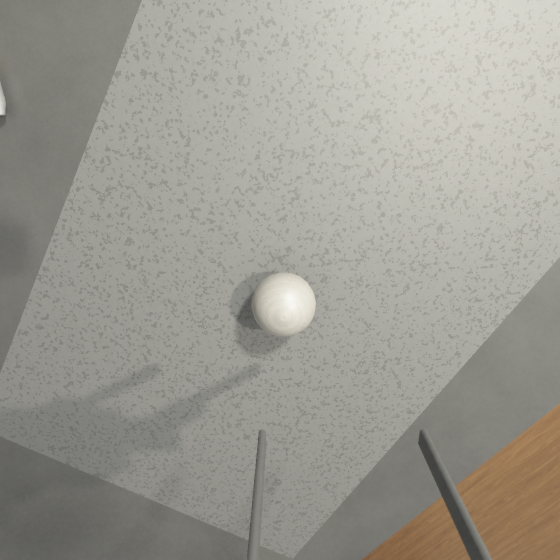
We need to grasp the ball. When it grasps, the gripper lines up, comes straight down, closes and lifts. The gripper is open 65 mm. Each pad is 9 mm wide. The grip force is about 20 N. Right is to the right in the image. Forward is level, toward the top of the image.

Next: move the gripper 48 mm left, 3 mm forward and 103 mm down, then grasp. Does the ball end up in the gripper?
No
